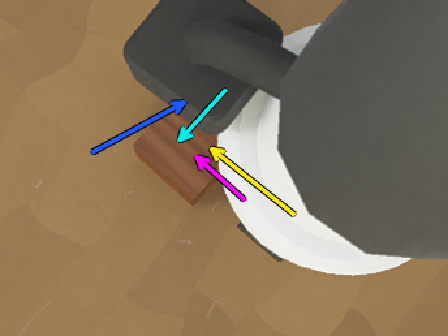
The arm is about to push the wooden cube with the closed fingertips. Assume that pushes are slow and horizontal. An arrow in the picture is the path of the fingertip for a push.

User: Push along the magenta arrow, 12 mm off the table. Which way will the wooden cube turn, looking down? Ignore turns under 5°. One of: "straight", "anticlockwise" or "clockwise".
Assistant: straight
